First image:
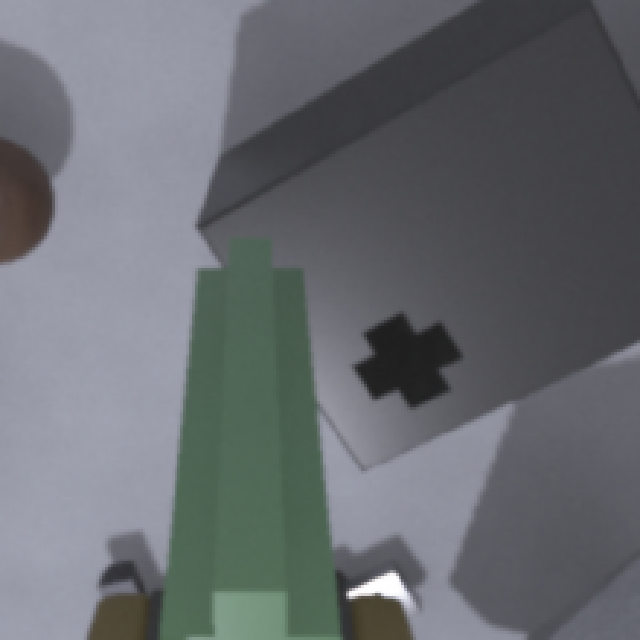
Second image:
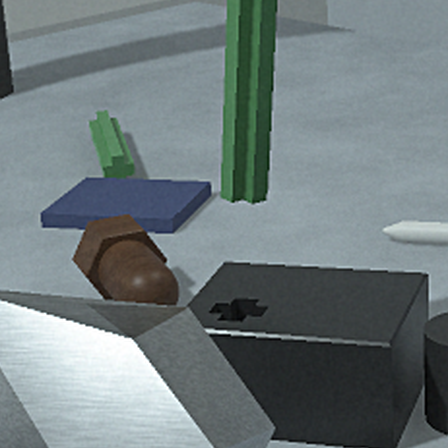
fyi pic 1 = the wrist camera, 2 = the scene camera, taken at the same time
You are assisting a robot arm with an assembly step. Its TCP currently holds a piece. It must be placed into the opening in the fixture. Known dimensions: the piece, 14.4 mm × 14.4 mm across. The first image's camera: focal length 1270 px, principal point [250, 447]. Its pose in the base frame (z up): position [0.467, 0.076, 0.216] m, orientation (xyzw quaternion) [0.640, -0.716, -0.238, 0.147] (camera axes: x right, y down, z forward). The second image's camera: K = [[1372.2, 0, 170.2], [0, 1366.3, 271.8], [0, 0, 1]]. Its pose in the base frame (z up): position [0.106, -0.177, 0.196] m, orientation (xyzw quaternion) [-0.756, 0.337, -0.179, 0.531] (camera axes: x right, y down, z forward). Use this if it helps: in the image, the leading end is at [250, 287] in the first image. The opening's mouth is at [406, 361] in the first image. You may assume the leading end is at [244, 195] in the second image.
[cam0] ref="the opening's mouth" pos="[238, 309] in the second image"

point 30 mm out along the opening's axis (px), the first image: [408, 462]
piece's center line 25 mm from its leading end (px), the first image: [250, 364]
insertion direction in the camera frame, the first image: [0.09, -0.53, 0.84]
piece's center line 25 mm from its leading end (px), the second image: [247, 118]
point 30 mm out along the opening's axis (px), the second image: [231, 214]
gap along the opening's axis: 24.2 mm
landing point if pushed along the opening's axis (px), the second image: [249, 267]
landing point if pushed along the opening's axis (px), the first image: [265, 220]
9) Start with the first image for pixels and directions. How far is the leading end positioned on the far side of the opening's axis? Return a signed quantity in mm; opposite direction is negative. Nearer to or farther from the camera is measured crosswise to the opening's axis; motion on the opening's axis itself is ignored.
-22.4
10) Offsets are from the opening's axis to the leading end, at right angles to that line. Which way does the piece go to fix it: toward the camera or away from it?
Away from the camera, 22.4 mm.
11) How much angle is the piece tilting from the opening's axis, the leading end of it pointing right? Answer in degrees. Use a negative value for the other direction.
-5
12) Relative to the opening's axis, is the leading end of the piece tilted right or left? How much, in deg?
5 degrees left
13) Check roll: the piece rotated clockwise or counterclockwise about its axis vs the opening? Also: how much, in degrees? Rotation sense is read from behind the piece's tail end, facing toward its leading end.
32 degrees clockwise
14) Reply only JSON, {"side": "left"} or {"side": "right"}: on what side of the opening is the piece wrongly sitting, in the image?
{"side": "left"}
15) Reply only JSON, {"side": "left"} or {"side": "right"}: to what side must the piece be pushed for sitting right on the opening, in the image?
{"side": "right"}
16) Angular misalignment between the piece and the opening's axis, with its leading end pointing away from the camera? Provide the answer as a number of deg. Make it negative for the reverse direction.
4
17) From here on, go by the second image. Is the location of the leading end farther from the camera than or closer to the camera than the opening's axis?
farther
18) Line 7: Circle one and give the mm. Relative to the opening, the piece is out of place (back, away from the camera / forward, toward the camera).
Back, away from the camera, 32.6 mm
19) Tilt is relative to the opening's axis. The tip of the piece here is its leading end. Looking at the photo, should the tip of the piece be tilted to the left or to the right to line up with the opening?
To the right.
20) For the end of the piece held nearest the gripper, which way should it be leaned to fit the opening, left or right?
left
